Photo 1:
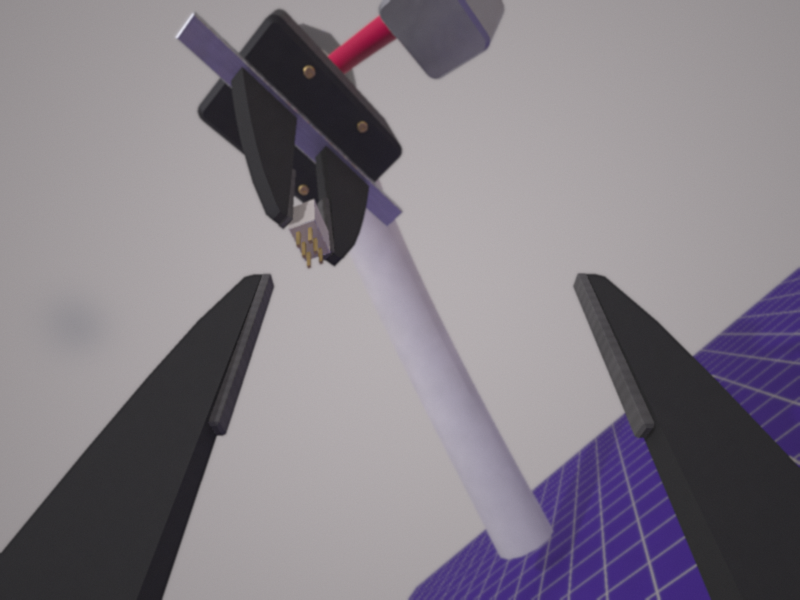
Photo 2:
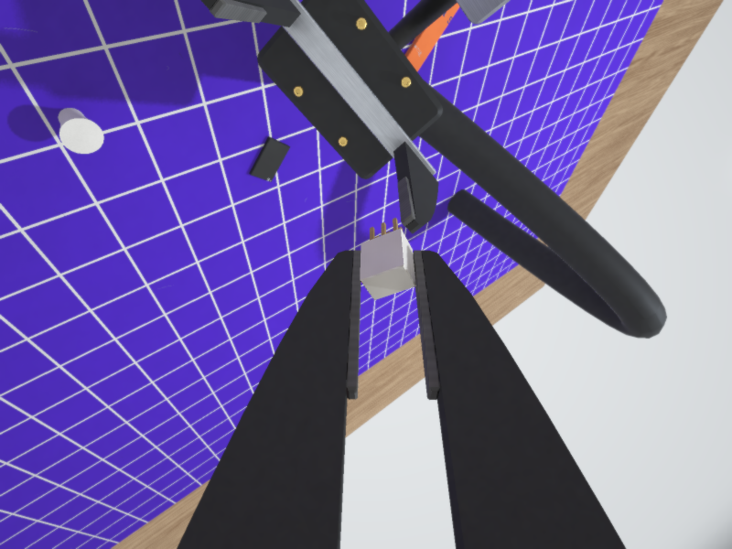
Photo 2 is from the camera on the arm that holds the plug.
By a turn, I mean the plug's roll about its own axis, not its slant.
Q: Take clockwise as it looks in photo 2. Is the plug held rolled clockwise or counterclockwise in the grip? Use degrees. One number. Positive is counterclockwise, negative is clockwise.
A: 26.2
